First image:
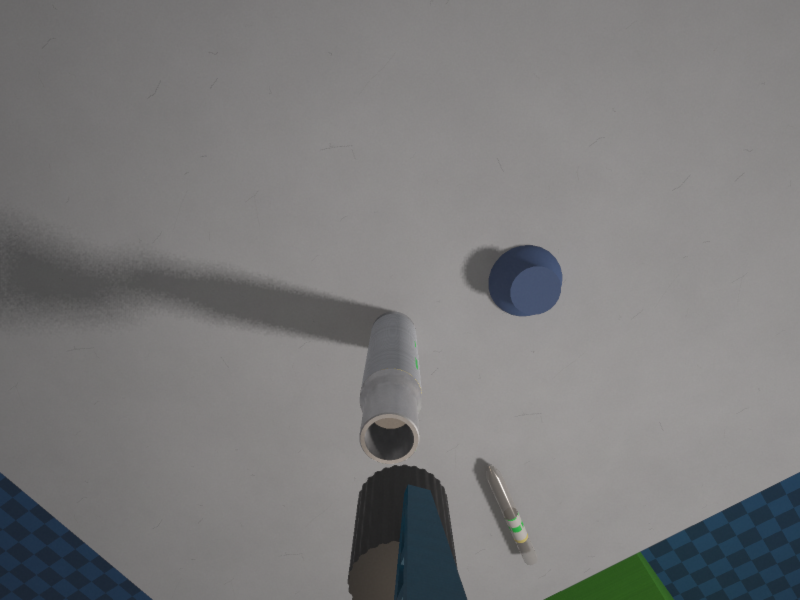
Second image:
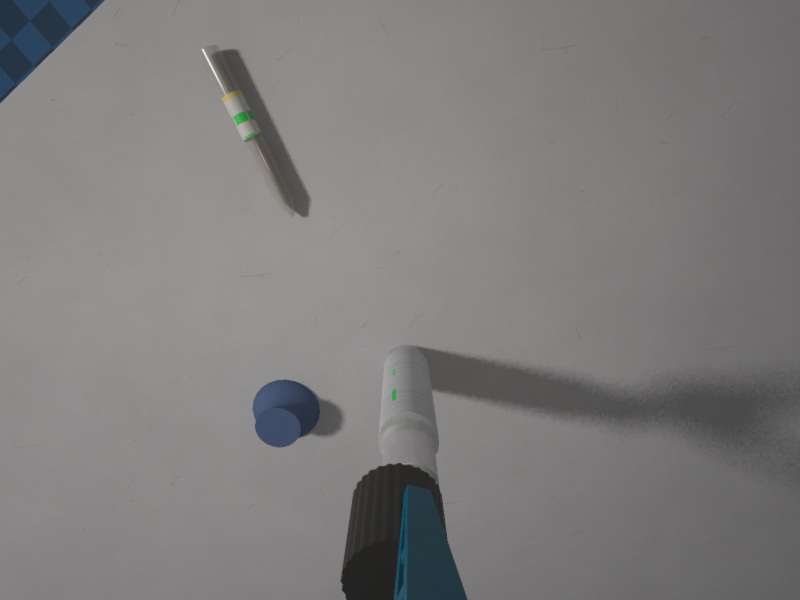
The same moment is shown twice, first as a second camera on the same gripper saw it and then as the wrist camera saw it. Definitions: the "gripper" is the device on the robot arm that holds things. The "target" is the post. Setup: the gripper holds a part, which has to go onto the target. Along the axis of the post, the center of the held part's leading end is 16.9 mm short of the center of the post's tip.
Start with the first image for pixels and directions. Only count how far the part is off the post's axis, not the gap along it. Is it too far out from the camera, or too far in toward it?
Too far out from the camera, 10.0 mm.
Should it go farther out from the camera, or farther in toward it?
Farther in toward the camera, 10.0 mm.
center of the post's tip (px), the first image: (389, 439)
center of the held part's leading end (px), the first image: (402, 502)
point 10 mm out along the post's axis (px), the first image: (388, 459)
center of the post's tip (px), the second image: (410, 487)
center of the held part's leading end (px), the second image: (397, 500)
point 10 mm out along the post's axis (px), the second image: (410, 509)
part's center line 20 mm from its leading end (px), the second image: (396, 559)
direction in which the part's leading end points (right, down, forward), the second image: [0.00, -0.30, 0.96]
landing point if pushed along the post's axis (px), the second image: (397, 463)
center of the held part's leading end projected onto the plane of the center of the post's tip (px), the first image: (402, 464)
